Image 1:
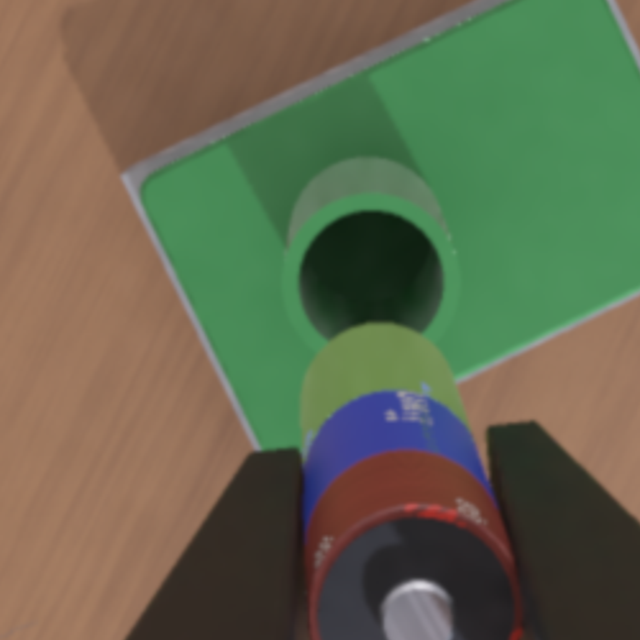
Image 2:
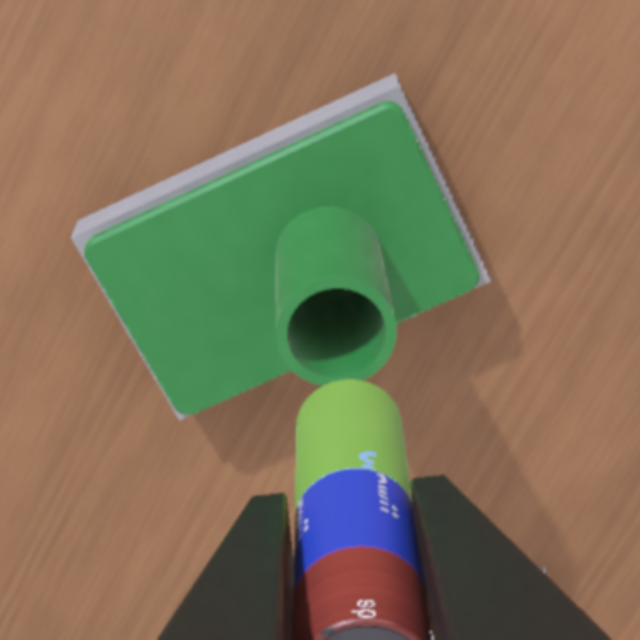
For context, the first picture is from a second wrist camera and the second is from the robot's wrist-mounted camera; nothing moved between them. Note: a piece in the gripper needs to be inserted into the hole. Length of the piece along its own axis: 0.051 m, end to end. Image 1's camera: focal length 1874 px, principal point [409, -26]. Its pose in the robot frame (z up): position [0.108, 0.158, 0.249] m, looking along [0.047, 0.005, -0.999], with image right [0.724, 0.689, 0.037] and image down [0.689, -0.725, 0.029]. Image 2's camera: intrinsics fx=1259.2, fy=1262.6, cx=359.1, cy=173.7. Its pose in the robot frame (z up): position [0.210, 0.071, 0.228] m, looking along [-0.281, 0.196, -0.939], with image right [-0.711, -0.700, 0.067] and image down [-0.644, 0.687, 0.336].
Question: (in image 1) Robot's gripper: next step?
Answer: Shift the piece 3.9 mm toward the top of the picture. Then guide it straight in.
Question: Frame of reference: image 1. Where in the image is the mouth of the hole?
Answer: [371, 282]
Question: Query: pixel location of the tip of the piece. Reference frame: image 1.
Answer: [378, 399]
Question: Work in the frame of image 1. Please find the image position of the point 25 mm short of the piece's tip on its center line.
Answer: [394, 488]
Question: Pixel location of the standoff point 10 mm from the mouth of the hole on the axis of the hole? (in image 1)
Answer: [372, 300]
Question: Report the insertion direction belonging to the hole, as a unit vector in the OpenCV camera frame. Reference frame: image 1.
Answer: [-0.04, -0.03, 1.00]
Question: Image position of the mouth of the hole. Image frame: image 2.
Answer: [336, 333]
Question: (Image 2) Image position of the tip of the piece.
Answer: [349, 425]
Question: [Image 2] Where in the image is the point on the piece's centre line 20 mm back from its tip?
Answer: [354, 509]
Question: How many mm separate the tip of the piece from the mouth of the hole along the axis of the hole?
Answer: 35.3 mm
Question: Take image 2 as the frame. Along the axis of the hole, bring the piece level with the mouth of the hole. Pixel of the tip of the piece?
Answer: [336, 311]
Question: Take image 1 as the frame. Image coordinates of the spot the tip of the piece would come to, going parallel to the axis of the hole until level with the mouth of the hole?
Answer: [372, 317]
